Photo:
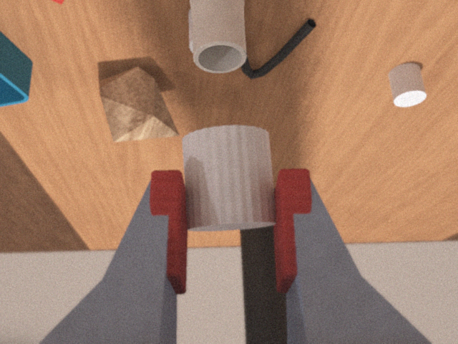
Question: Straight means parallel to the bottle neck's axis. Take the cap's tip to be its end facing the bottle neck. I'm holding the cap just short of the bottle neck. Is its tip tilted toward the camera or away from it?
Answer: Toward the camera.
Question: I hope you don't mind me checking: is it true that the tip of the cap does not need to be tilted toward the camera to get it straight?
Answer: Yes
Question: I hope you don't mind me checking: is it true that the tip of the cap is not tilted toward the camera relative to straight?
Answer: No
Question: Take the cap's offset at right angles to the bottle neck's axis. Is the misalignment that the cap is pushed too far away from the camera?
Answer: No
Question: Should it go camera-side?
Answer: No.
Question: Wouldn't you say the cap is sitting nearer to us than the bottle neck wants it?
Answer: Yes
